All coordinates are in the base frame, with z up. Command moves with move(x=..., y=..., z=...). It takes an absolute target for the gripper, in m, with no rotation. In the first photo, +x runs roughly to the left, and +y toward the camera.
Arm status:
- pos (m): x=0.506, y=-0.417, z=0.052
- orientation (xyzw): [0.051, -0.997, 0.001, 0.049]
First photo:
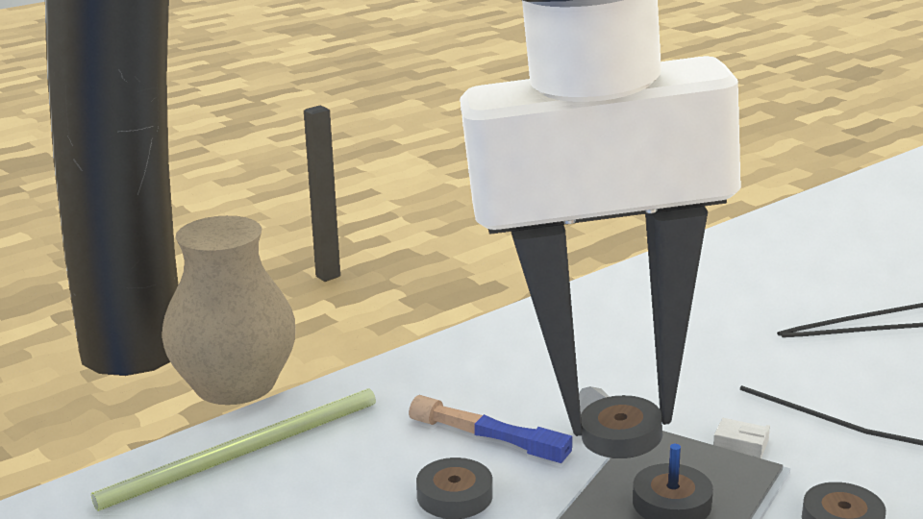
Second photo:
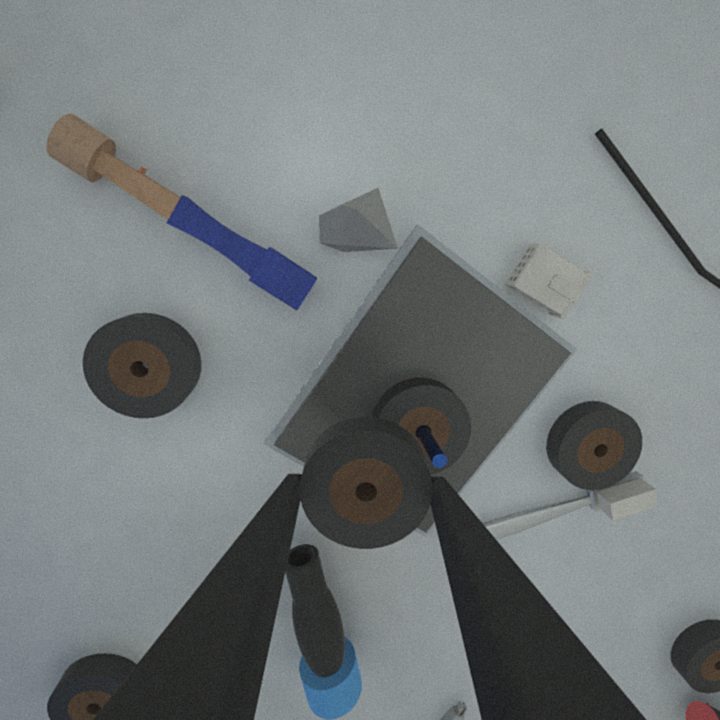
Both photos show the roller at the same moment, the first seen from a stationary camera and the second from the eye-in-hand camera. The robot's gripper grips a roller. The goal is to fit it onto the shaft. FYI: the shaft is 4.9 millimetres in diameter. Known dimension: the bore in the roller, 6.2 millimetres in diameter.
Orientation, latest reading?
[0.051, -0.997, 0.001, 0.049]
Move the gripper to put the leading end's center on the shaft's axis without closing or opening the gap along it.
move(x=0.481, y=-0.419, z=0.052)
